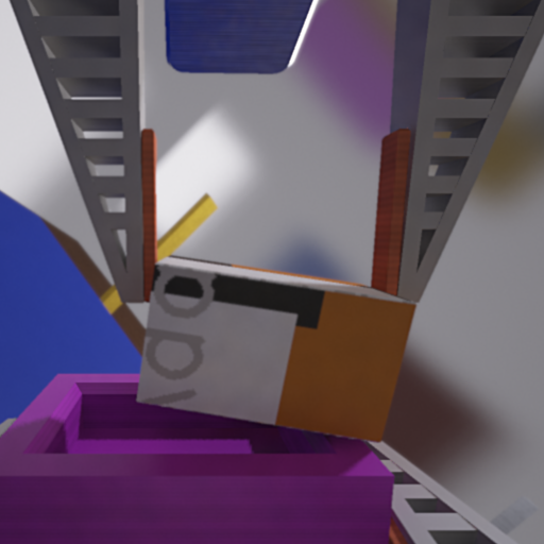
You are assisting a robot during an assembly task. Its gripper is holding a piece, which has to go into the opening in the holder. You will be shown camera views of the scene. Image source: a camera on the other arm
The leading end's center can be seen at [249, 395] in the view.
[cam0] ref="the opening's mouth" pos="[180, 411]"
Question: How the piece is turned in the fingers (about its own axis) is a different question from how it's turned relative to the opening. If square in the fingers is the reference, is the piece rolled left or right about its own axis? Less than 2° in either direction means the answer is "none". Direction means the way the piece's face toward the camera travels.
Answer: Left
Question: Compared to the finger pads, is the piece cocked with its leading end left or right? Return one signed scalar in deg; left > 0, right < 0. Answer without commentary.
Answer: +8
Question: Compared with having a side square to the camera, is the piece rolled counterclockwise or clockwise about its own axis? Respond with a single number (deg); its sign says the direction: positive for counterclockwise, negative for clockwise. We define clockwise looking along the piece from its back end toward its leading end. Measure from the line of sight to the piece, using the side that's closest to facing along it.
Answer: +10
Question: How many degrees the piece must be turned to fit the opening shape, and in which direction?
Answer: 4° counterclockwise
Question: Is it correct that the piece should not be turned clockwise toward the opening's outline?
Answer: Yes
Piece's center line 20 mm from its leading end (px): [269, 293]
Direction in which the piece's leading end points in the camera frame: [-0.15, 0.97, 0.18]
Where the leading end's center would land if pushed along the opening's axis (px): [249, 411]
